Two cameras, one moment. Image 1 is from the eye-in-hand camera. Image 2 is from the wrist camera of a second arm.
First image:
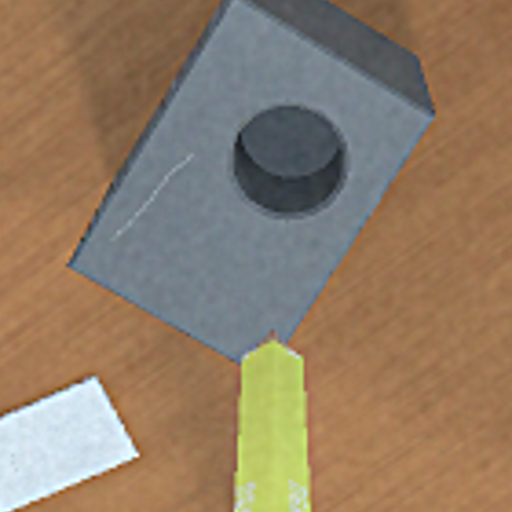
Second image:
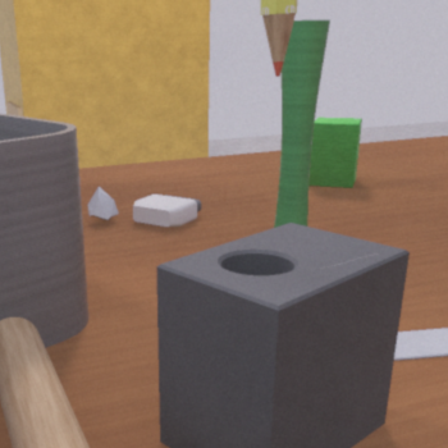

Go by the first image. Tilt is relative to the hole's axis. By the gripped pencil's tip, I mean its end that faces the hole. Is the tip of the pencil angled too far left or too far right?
Too far left
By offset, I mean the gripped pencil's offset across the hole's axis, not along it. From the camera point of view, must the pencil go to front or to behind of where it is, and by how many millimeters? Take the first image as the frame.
To front, 12.0 mm
